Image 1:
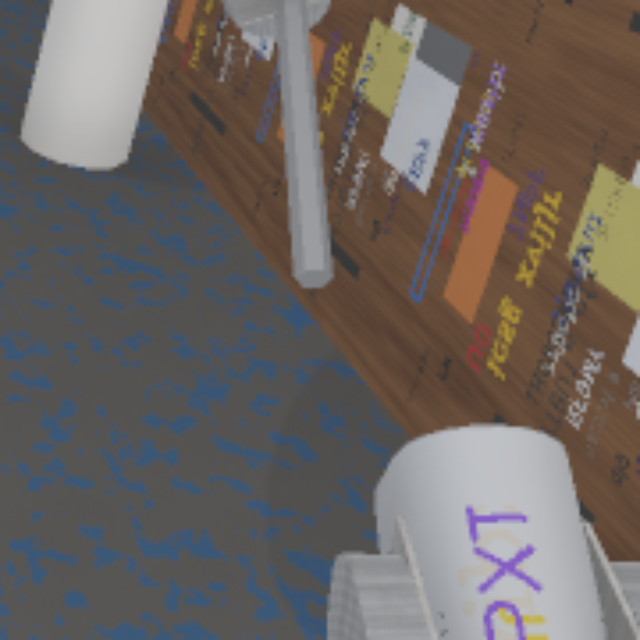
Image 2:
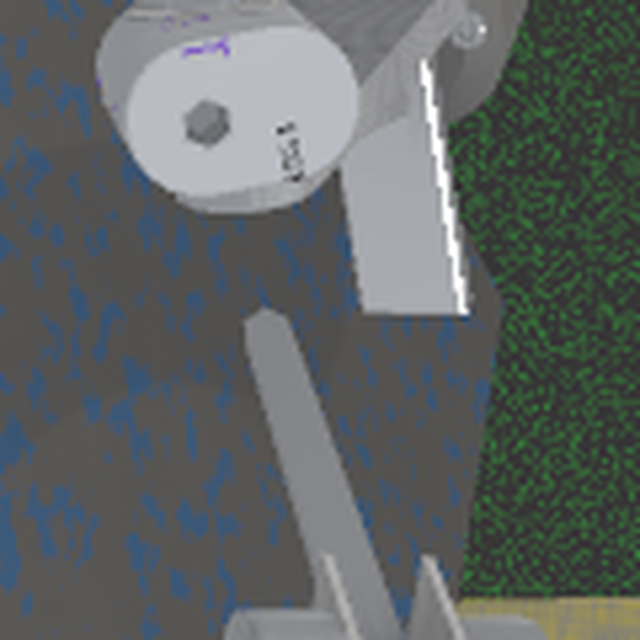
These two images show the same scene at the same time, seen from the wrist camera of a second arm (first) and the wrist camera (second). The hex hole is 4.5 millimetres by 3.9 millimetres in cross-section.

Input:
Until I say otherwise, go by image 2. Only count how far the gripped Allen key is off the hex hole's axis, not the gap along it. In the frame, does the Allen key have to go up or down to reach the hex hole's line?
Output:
It has to go up in the frame.
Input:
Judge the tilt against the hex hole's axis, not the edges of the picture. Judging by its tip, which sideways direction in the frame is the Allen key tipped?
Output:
Right
